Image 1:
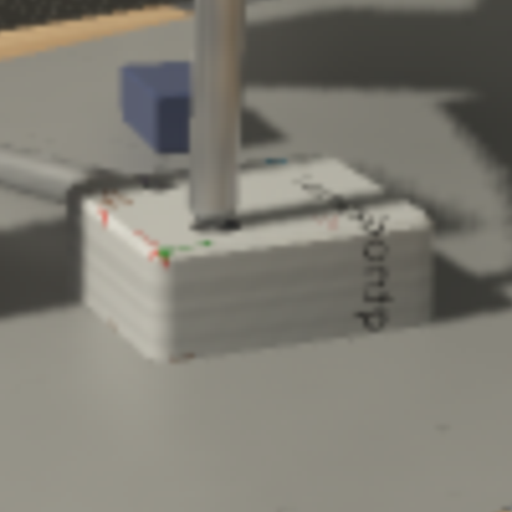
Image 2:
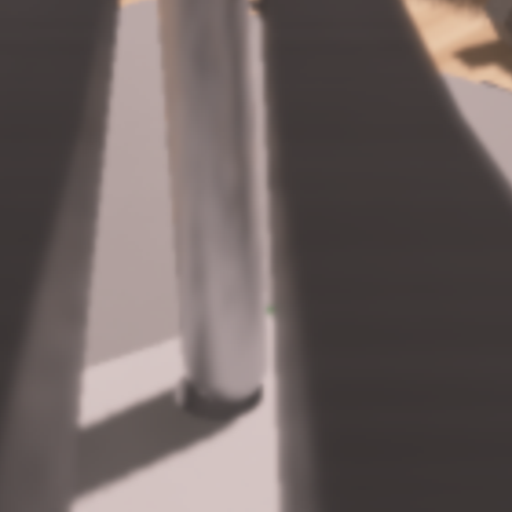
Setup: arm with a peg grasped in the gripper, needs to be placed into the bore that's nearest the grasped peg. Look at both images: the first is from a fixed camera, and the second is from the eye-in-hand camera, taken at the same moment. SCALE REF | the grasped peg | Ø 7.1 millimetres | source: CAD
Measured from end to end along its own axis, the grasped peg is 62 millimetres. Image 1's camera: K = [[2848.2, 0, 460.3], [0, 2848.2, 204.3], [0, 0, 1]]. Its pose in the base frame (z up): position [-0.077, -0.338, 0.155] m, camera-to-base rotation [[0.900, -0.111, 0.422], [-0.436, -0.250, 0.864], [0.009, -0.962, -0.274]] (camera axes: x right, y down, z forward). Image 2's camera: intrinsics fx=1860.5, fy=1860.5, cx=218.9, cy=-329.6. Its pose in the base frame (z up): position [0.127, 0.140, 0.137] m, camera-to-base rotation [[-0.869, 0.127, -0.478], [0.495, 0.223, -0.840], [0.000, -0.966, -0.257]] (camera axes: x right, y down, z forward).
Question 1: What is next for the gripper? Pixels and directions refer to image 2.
Tilt the peg's rear end 3° right, pivoting on its leading end. Move the peg 0.7 mm left. Then guide it straight in.
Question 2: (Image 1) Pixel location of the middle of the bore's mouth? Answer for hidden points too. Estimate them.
[216, 226]
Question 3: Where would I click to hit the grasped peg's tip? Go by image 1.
[211, 223]
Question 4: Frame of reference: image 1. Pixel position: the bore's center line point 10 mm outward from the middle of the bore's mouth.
[215, 158]
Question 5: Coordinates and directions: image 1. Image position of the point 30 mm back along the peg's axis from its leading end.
[220, 17]
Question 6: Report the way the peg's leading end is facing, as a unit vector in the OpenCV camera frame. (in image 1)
[-0.07, 0.96, 0.28]
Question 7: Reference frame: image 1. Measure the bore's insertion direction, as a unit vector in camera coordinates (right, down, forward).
[-0.01, 0.96, 0.27]
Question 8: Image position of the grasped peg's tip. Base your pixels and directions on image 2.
[228, 393]
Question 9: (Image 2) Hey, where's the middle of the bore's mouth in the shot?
[219, 391]
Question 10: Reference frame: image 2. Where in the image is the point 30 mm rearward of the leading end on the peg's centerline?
[206, 57]
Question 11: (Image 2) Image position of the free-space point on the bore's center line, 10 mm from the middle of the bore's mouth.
[219, 283]
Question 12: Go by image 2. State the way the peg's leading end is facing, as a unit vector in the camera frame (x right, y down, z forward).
[0.06, 0.97, 0.25]
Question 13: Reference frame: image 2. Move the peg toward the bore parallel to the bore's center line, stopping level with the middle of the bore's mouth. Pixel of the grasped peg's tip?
[228, 395]
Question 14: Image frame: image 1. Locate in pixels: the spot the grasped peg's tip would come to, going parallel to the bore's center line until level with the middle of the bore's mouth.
[211, 225]
